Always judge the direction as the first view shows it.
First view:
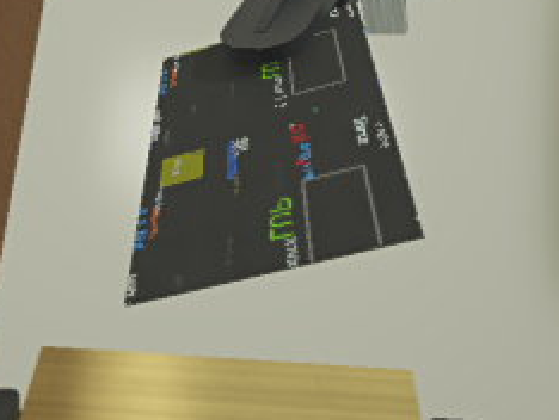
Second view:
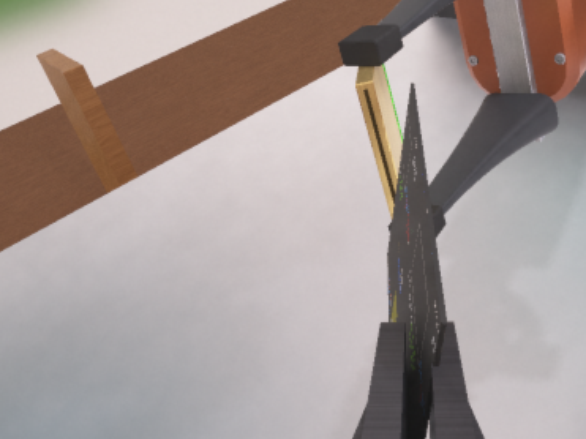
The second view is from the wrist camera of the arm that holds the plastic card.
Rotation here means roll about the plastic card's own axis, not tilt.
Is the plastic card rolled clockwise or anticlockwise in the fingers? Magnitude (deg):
8° anticlockwise

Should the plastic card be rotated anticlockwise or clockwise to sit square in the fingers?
Clockwise
